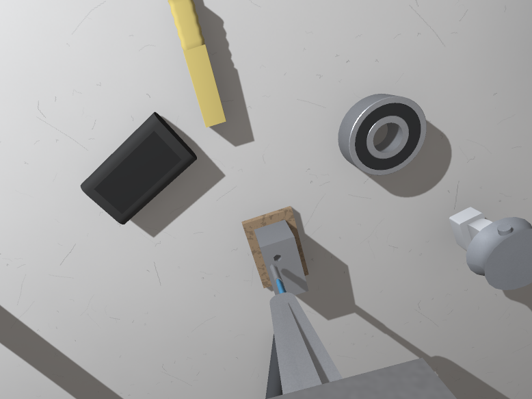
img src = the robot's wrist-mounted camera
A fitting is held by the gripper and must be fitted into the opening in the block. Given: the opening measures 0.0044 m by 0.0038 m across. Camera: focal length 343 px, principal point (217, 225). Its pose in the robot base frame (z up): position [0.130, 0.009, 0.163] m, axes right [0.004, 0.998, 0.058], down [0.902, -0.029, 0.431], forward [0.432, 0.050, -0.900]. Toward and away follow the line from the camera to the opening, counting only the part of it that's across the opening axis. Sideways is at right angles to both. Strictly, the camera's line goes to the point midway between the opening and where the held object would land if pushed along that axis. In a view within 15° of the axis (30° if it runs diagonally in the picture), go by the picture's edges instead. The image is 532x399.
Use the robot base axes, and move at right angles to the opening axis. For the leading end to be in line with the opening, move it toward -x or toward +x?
-x

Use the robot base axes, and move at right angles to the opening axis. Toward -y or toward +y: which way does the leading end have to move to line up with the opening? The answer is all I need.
+y

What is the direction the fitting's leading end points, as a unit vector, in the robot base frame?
[0.13, 0.06, -0.99]

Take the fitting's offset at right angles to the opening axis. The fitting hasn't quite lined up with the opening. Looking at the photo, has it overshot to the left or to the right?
It has overshot to the left.

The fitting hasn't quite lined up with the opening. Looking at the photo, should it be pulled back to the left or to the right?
It should be pulled back to the right.

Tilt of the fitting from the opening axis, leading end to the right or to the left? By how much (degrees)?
0°

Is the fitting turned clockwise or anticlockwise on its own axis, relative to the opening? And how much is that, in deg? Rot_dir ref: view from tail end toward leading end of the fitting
Hard to tell from this view: somewhere between 7° clockwise and 31° anticlockwise. A closer look or another angle would help.

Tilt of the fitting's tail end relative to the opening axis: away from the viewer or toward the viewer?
Toward

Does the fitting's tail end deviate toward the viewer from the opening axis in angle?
Yes

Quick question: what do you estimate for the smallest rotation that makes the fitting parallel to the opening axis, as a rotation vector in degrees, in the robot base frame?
[-3, 7, 0]

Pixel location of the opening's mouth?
(277, 258)

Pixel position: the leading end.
(273, 266)

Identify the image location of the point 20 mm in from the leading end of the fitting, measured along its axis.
(280, 285)

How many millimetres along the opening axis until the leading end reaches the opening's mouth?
4.0 mm

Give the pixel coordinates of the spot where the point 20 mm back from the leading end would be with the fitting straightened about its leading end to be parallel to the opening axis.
(282, 290)

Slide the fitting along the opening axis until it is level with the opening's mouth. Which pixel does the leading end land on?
(271, 262)
